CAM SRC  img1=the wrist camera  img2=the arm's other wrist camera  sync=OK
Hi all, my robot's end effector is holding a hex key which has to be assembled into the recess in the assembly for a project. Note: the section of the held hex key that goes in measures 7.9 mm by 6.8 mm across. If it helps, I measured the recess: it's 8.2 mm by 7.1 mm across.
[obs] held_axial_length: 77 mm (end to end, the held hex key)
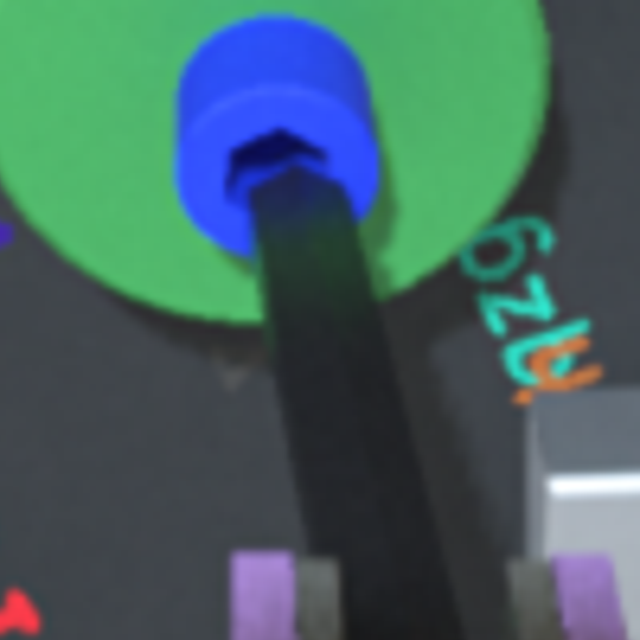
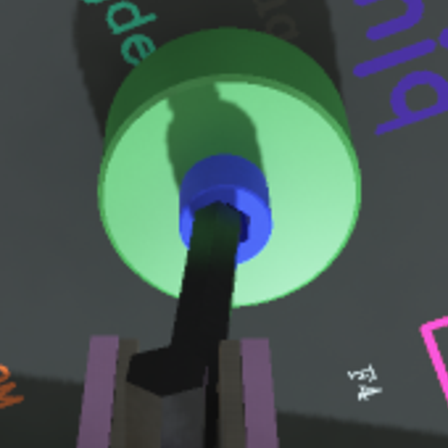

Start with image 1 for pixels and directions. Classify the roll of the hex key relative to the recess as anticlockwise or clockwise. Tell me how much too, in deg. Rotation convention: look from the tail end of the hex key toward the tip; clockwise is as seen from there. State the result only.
anticlockwise, 2 degrees
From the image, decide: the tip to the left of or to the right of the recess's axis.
right
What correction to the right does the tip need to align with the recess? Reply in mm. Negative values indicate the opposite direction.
-1.1
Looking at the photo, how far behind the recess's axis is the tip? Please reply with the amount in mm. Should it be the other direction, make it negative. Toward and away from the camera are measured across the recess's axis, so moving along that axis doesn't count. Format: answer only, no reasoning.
1.7
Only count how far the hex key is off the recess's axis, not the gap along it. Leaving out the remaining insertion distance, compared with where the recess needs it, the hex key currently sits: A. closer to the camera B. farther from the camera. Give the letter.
B
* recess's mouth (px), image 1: (277,177)
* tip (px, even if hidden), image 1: (295,208)
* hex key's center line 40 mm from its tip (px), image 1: (381,586)
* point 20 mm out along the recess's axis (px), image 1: (286,344)
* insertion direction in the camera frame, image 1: [0.00, -0.47, 0.89]
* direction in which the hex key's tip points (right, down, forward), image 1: [-0.09, -0.46, 0.88]
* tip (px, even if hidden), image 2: (218,222)
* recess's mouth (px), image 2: (225,227)
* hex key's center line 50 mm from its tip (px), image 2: (186,435)
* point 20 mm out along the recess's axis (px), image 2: (228,299)
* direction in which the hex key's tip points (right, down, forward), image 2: [0.09, -0.48, 0.87]
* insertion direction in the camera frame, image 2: [0.00, -0.48, 0.88]
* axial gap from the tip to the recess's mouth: 1.4 mm
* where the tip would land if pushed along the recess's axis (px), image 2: (217,217)
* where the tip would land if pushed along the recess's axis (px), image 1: (294,197)
